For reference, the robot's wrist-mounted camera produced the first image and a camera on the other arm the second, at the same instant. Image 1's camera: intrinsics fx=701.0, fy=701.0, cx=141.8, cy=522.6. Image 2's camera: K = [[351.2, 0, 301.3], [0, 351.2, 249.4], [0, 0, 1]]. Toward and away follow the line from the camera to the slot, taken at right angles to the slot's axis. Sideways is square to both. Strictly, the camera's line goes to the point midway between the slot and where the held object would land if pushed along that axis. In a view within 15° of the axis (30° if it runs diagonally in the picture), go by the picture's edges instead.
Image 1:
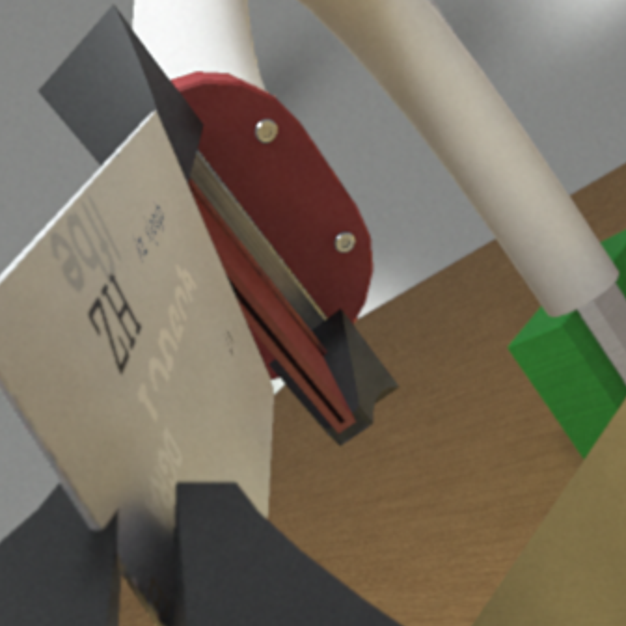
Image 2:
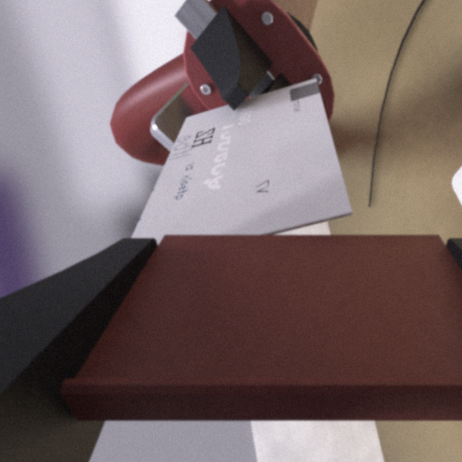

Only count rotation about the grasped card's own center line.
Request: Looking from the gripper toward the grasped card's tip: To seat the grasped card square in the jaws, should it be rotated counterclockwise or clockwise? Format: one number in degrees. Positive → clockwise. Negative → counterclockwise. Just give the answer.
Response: +28
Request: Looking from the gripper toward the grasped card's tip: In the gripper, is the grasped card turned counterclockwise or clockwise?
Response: Counterclockwise
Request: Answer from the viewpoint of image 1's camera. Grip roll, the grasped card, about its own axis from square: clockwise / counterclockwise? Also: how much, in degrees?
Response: 28° counterclockwise
